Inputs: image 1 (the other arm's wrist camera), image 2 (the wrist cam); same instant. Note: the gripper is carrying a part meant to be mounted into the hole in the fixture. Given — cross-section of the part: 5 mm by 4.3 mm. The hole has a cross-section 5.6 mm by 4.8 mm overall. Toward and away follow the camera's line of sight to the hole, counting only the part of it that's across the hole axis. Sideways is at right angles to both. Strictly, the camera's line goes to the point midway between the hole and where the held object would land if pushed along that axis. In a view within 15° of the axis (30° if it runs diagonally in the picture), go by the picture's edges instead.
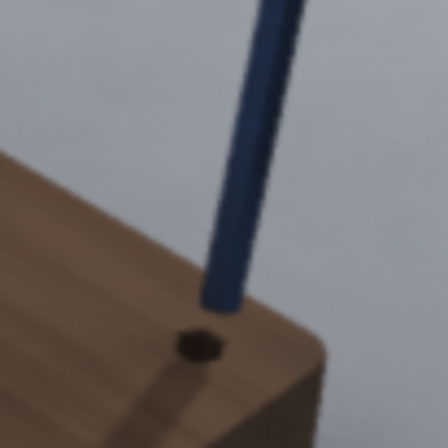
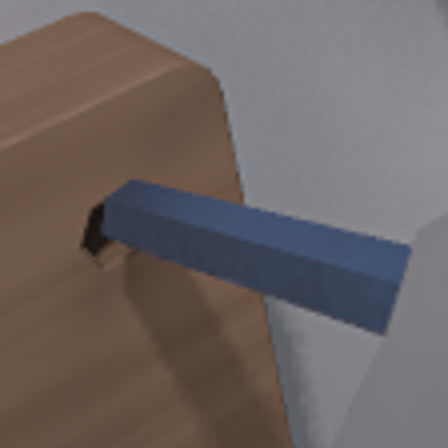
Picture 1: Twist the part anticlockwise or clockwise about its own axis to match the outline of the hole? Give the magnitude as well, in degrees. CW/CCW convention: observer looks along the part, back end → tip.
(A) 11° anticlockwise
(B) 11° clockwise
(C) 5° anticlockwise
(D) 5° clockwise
B

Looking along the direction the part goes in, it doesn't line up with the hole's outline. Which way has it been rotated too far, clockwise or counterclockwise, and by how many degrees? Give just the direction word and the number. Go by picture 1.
counterclockwise 11

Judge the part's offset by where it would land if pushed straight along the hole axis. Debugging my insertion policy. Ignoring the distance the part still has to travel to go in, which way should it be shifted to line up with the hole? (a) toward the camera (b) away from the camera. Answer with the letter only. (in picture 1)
a

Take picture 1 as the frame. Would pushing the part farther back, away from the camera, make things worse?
Yes

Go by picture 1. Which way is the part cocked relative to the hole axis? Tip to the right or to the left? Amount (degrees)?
Left, 5°

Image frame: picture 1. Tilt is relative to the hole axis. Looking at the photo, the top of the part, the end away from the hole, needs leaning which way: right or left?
left

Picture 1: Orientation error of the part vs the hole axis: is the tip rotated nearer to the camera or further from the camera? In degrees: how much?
Nearer, 15°

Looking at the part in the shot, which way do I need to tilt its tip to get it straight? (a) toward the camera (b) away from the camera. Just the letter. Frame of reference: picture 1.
b
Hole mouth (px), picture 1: (199, 345)
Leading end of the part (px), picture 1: (218, 307)
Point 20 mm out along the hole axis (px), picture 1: (215, 192)
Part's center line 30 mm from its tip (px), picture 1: (274, 37)
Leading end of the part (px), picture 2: (130, 212)
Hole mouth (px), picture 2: (116, 229)
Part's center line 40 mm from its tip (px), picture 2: (334, 273)
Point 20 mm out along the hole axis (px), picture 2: (241, 318)
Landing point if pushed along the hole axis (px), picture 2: (109, 198)
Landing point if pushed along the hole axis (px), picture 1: (215, 333)
